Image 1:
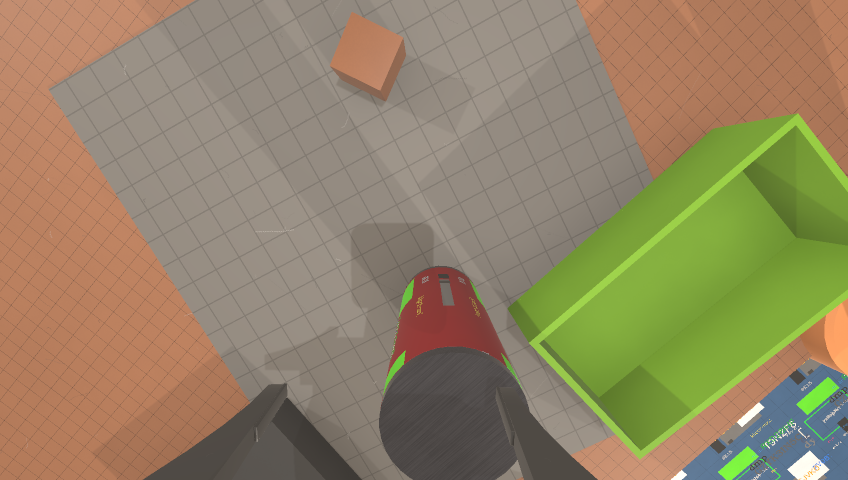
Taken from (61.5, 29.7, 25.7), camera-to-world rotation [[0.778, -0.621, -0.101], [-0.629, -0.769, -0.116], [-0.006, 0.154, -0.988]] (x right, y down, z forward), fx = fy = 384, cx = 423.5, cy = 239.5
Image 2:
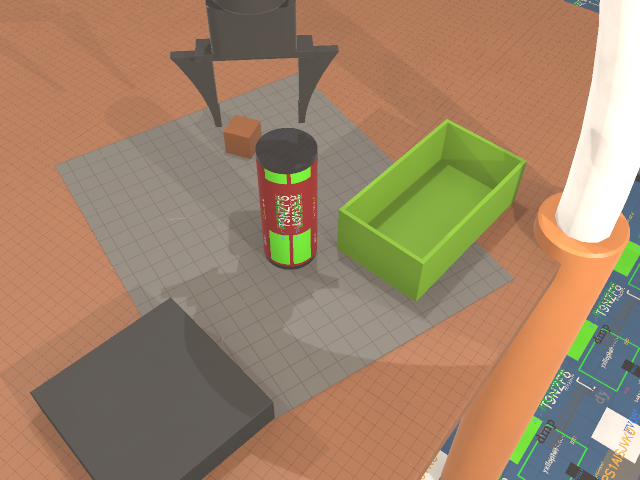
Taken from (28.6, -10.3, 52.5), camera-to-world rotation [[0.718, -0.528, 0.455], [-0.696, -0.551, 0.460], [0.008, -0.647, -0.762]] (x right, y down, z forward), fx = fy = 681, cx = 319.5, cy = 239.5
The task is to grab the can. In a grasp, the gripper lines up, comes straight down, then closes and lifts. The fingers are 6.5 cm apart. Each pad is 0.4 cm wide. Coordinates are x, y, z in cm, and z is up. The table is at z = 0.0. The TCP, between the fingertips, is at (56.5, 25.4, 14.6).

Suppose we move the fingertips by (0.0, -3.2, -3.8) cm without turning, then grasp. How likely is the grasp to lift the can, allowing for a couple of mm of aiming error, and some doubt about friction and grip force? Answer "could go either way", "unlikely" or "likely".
likely

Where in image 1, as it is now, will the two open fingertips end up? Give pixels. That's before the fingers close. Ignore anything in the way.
(370, 396) and (526, 398)

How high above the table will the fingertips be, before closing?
10.8 cm

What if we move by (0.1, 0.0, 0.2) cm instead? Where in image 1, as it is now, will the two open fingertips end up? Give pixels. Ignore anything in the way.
(287, 390) and (498, 393)

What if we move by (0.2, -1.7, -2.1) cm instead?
(341, 388) and (516, 390)

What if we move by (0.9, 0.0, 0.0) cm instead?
(309, 371) and (519, 374)
